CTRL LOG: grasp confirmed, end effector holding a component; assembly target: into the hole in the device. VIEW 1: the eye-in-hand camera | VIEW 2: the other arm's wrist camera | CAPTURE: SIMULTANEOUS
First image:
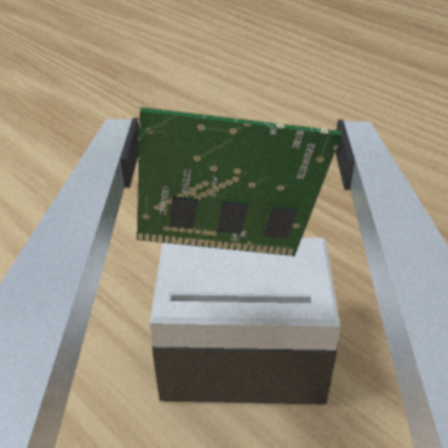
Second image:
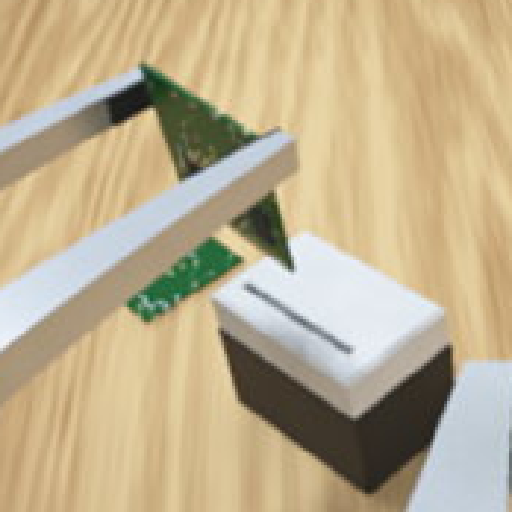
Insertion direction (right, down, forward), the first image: [0.00, 0.80, 0.60]
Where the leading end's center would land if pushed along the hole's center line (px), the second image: (259, 319)
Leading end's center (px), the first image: (216, 246)
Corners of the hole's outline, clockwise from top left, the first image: (171, 293), (311, 295), (312, 302), (170, 300)

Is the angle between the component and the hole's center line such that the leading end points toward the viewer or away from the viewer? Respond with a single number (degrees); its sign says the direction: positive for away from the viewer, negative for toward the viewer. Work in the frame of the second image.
+11

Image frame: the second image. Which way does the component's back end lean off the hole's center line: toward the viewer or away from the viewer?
Toward
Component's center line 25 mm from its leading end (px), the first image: (227, 194)
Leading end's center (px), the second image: (237, 231)

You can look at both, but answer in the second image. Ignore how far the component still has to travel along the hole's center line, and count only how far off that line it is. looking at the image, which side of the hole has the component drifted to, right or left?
left
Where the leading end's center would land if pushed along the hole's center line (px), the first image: (217, 317)
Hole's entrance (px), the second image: (295, 315)
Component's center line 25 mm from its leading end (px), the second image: (219, 172)
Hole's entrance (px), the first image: (241, 297)
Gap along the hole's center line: 3.48 cm
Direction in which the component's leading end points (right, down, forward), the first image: [-0.13, 0.70, 0.71]
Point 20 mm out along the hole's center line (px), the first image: (241, 259)

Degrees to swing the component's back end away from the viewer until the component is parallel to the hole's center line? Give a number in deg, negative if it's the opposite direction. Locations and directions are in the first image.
+9

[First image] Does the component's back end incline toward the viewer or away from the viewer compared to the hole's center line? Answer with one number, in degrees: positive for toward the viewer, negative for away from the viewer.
+9
